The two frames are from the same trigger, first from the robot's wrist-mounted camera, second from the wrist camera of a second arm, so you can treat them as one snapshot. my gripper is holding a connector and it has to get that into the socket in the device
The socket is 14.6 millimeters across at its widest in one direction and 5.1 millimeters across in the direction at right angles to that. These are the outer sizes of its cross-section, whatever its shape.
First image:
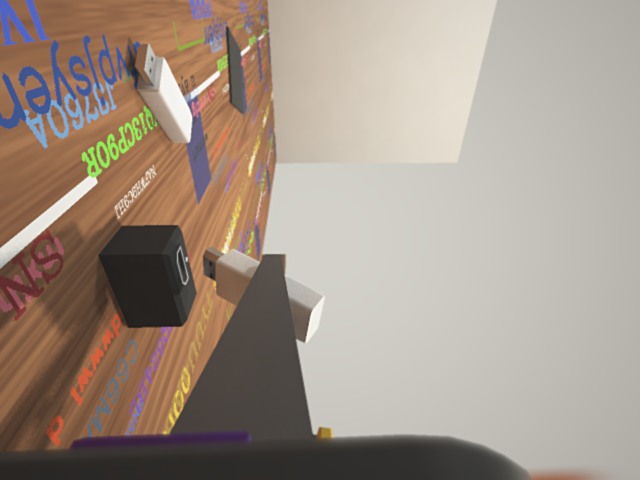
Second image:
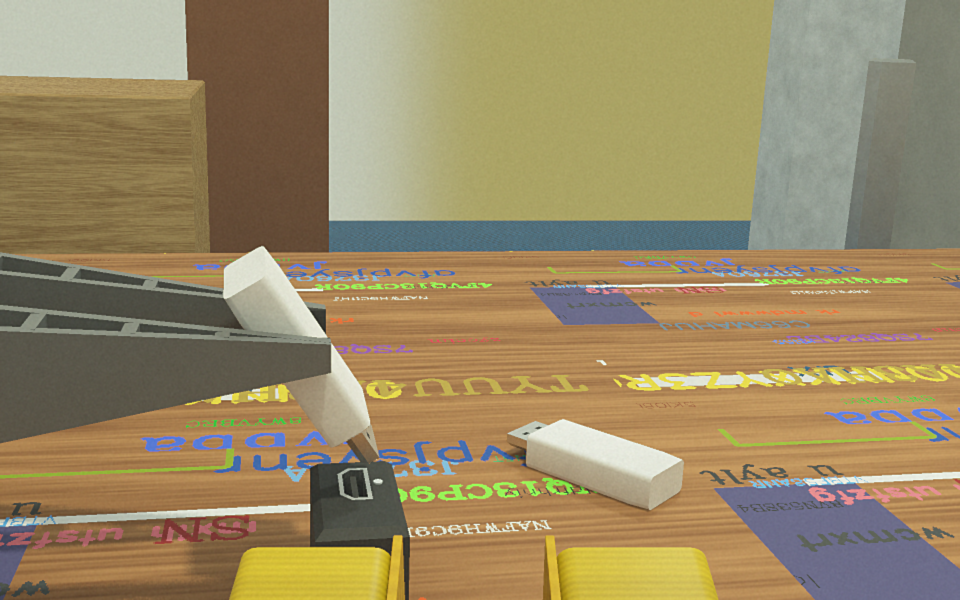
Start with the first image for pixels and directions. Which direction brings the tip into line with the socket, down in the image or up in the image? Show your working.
Tip at x=206, y=262, socket at x=182, y=267
Gap along the axis ≈ 8.9 mm
Pushed straight in, it lands at x=184, y=262
Its miss has a component of 4.5 px up in the image
Scale that way ≈ 2.52 px/mm
Offset = 4.5 / 2.52 = 1.8 mm
So: Down
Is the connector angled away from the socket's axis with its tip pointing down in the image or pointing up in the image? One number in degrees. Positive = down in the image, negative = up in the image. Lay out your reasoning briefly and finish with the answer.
Tip at x=206, y=262
50 mm back along its center line: x=313, y=319
If it were straight, that would be at x=330, y=260
The difference has a component of 55.2 px down in the image
At about 2.62 px/mm, that's 55.2 / 2.62 = 21.1 mm
Its tail end leans asin(21.1 / 50) = 25° that way, so its tip points up in the image
So: -25
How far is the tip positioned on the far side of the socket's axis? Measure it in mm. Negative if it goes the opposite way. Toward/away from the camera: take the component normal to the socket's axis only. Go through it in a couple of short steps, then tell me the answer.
The first image: tip at x=206, y=262, socket at x=182, y=267
The second image: tip at x=367, y=446, socket at x=354, y=483
Let g be the gap along the axis, d the offset away from the first image's camera, and s the offset downward in the first image
s ≈ -1.8 mm
In the first image it looks 9.2 mm out along the axis: 0.95 g + 0.32 d = 9.2
In the second image it looks 2.9 mm across the axis (right is positive): 0.84 d - 0.55 s = 2.9
Solving: g = 8.9 mm, d = 2.3 mm
So: 2.3
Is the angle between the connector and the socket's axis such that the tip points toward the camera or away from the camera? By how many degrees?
Away, 21 degrees
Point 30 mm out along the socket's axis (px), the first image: x=258, y=266
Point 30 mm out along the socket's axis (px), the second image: x=355, y=358
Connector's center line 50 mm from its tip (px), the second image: x=245, y=273
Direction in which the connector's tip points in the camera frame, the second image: [0.45, 0.77, 0.44]
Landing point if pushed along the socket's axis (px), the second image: x=367, y=483
